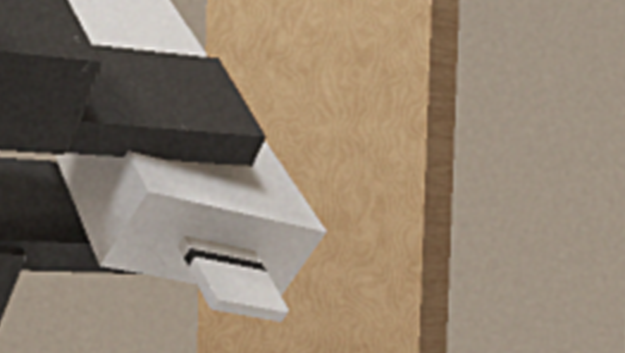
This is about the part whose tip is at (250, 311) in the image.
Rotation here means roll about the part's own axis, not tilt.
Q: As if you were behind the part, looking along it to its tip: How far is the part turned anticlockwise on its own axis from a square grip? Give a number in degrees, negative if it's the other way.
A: +10.2
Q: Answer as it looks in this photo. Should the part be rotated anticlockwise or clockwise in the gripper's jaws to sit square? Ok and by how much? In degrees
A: 10.2 degrees anticlockwise
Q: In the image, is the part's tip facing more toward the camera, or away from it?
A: toward
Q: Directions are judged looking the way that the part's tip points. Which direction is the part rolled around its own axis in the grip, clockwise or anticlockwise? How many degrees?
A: 10.2 degrees anticlockwise
